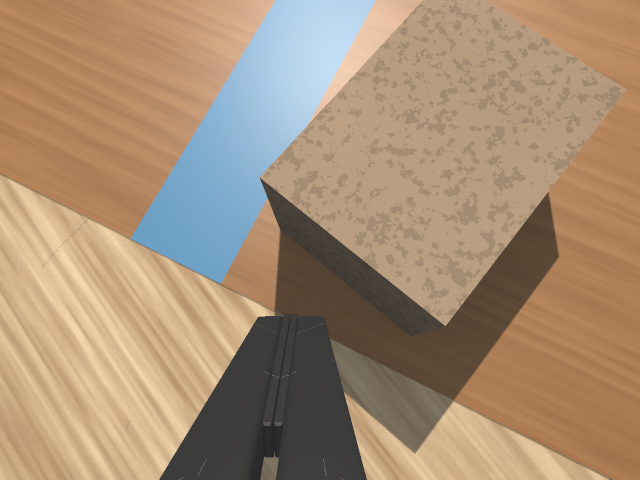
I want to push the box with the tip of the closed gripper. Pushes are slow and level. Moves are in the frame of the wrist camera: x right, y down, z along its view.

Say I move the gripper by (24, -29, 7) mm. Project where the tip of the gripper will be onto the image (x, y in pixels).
(385, 212)

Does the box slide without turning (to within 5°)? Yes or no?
Yes
